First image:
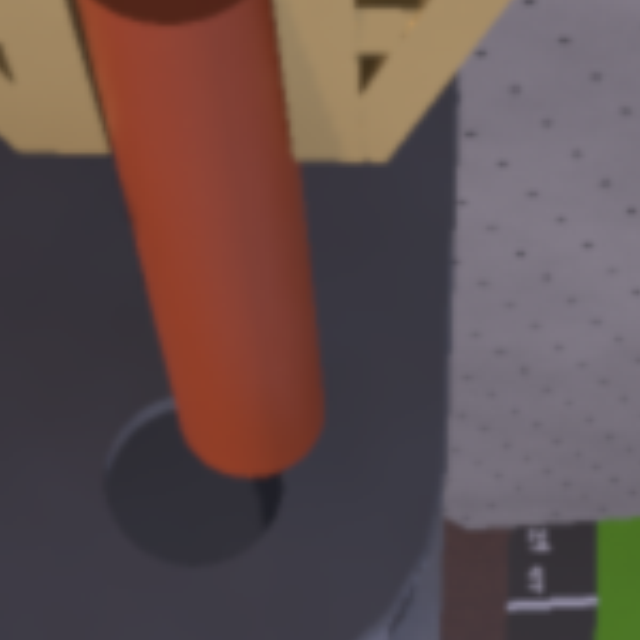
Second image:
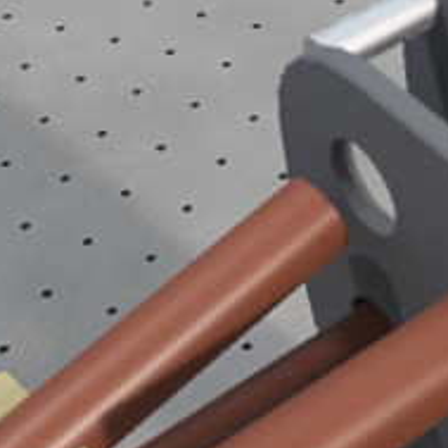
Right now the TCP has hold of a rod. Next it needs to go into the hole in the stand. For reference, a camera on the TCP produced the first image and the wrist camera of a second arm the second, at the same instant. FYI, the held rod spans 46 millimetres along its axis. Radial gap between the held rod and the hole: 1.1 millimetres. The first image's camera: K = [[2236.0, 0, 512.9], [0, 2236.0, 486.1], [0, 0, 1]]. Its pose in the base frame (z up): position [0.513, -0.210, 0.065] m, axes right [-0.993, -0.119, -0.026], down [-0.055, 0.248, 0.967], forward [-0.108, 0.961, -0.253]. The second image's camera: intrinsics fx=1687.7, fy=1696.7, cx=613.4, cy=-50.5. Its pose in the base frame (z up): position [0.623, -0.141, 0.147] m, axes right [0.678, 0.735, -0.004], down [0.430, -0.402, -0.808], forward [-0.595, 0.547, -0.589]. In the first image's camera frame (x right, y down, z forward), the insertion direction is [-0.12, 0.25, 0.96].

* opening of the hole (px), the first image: [194, 479]
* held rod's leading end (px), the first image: [252, 410]
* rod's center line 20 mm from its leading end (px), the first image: [223, 245]
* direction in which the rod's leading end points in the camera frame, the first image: [-0.03, 0.39, 0.92]
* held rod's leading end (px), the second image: [319, 212]
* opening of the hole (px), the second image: [362, 186]
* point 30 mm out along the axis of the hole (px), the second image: [84, 350]
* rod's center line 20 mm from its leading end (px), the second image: [158, 348]
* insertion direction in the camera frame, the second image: [0.73, -0.40, 0.55]
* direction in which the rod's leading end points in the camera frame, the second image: [0.66, -0.55, 0.50]
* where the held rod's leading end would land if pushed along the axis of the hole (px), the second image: [346, 196]
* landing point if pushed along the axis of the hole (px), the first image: [252, 425]

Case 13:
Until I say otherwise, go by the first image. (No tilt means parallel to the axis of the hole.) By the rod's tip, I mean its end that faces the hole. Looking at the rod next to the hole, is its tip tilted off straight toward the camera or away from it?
Its tip is tilted off toward the camera.

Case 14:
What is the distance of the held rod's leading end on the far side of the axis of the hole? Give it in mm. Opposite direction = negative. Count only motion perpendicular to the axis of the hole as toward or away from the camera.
3.3

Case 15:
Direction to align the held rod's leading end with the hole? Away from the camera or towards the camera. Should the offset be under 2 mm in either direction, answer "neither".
towards

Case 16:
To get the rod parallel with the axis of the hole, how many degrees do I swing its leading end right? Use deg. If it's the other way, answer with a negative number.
-4
